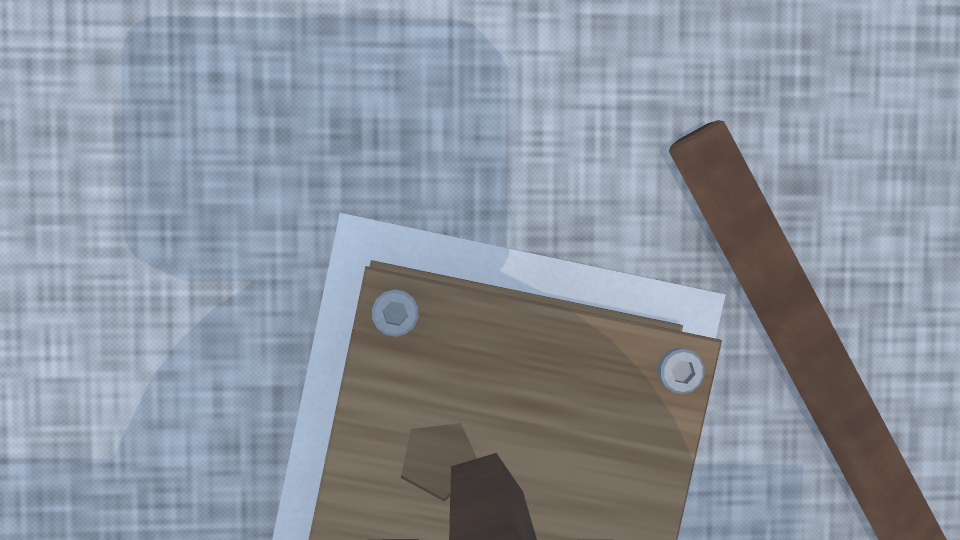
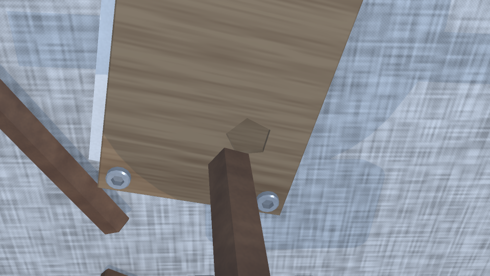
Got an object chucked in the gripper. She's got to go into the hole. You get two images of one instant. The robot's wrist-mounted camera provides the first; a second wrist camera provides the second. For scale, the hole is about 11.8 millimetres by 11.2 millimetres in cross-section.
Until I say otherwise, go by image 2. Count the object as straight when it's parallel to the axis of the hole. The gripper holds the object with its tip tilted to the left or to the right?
The tip is tilted to the left.
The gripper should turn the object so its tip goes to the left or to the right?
So the tip goes to the right.
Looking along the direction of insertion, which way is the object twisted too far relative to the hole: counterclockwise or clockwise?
counterclockwise
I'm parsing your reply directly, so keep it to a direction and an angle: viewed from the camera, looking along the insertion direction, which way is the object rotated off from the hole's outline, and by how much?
counterclockwise 10°
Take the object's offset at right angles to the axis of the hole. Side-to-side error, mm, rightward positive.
-5.2 mm
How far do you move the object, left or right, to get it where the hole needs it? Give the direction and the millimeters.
5.2 mm right
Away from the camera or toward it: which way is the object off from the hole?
toward
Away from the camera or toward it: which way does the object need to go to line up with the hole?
away
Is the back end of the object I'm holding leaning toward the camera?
No.
